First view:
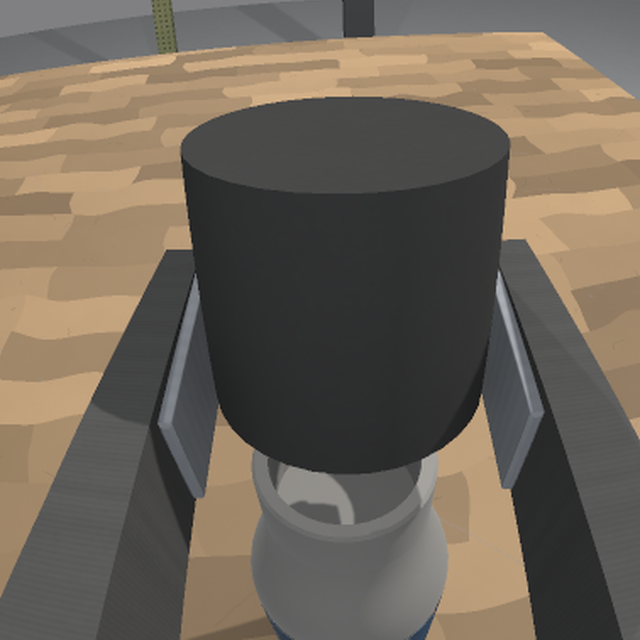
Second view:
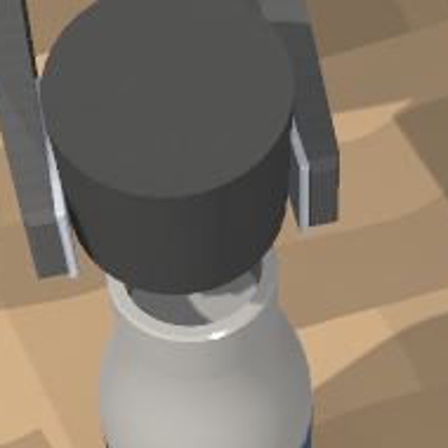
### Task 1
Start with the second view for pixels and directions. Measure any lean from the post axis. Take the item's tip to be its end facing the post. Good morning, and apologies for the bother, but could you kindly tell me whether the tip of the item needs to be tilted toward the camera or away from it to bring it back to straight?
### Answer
Toward

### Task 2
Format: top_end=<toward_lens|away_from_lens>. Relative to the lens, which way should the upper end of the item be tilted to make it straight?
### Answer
top_end=away_from_lens

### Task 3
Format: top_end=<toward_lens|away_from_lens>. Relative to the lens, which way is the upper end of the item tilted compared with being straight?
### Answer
top_end=toward_lens

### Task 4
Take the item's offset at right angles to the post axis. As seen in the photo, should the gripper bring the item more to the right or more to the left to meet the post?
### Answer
It should bring it more to the right.

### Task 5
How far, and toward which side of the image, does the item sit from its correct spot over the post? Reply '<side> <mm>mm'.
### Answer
left 1.1mm
